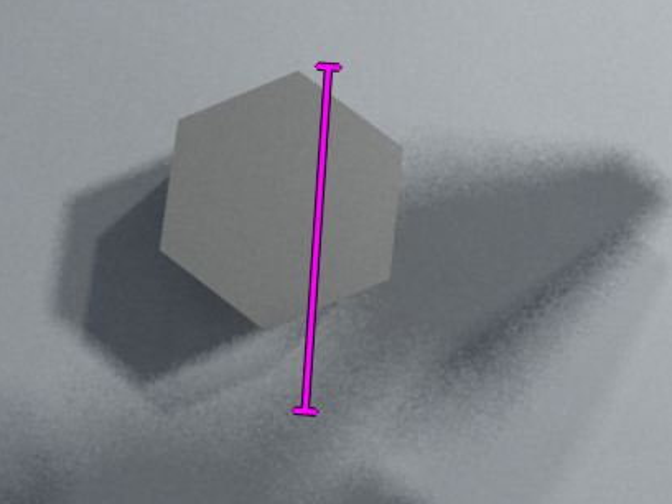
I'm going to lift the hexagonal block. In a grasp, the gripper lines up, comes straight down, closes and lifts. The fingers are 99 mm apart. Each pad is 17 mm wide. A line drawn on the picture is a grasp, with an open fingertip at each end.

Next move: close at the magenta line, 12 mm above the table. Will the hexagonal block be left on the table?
No
